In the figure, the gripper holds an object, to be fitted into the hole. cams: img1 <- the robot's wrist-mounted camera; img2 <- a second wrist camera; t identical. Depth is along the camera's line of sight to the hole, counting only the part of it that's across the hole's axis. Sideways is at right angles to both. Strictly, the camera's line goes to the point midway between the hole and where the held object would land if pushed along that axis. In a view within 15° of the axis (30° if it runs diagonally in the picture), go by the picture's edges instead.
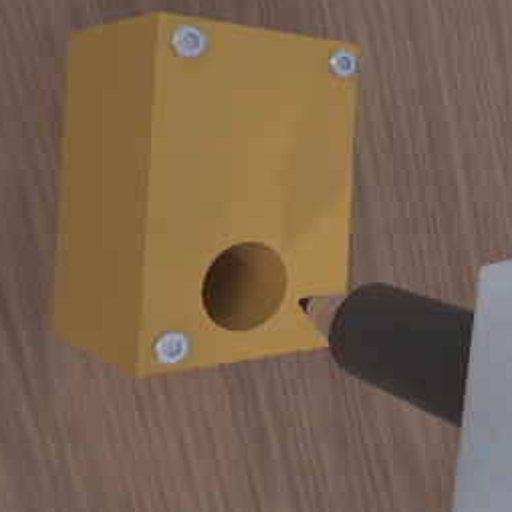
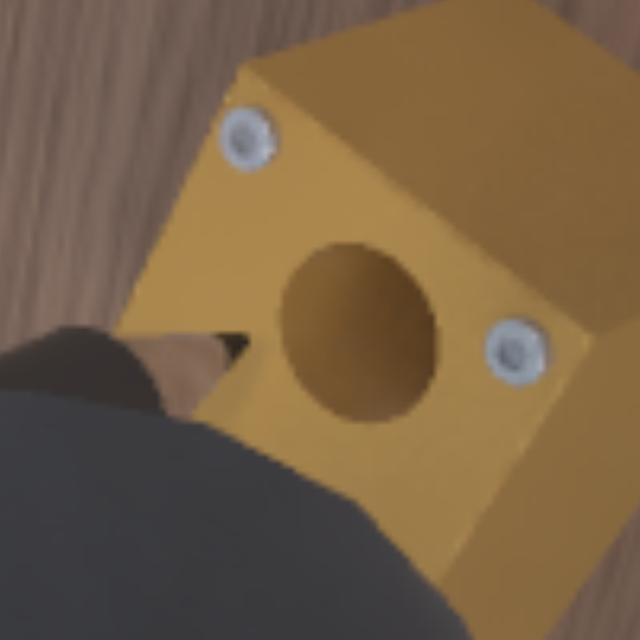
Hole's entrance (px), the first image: (246, 286)
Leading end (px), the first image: (302, 302)
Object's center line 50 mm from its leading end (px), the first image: (447, 359)
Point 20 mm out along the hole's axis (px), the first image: (294, 299)
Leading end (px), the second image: (242, 340)
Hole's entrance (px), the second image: (357, 334)
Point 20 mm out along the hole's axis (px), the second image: (242, 385)
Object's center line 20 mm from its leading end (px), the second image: (129, 395)
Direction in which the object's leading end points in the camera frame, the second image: [0.67, -0.33, 0.67]
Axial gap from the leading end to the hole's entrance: 16.3 mm
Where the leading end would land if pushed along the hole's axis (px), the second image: (335, 300)
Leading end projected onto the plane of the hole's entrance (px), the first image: (262, 291)
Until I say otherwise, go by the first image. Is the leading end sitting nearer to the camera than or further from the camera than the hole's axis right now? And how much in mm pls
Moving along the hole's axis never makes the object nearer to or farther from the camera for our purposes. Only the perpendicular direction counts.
Further, 4.2 mm
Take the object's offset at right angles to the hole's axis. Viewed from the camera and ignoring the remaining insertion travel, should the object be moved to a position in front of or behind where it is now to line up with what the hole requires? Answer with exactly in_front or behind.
in_front
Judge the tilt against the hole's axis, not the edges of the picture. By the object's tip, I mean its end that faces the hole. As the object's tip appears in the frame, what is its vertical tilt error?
Tip tilted up
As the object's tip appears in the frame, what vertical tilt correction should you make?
Tip tilted down
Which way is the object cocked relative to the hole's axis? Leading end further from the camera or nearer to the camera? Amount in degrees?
Further, 3°
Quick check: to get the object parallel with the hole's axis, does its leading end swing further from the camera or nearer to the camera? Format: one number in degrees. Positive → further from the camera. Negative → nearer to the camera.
-3
